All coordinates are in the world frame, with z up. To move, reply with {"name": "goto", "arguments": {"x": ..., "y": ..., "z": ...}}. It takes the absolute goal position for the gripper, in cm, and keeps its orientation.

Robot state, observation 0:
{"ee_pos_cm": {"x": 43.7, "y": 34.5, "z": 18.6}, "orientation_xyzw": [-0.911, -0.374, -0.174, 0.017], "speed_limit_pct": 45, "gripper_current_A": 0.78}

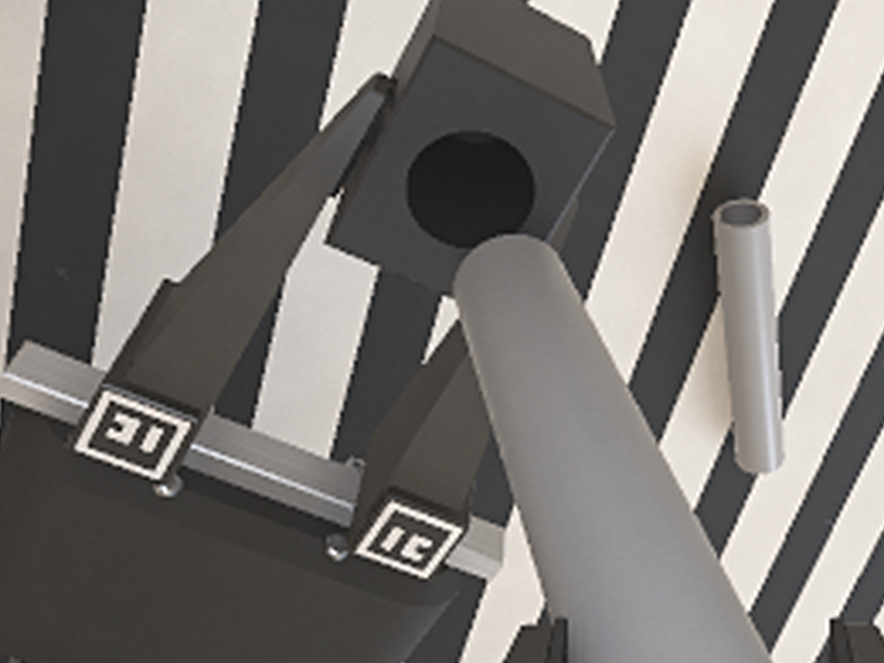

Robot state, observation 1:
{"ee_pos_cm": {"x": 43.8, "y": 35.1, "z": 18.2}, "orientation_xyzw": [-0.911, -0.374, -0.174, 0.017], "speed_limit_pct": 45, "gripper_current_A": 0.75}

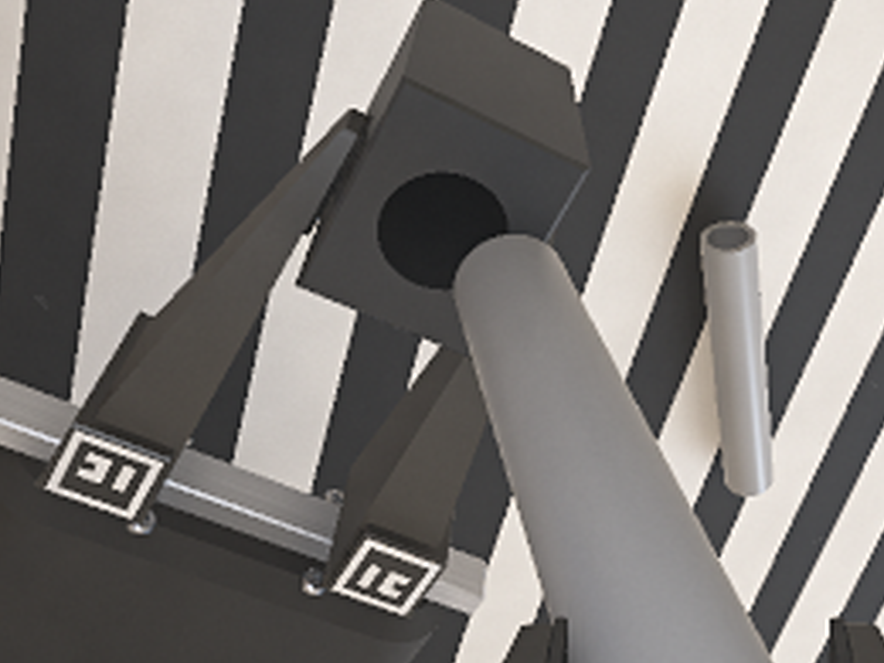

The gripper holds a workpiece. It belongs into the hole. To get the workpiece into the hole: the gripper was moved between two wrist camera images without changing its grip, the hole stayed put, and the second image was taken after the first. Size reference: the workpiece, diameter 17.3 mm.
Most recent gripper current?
0.75 A

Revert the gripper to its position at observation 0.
{"name": "goto", "arguments": {"x": 43.7, "y": 34.5, "z": 18.6}}

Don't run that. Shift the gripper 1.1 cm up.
{"name": "goto", "arguments": {"x": 43.8, "y": 35.1, "z": 19.3}}
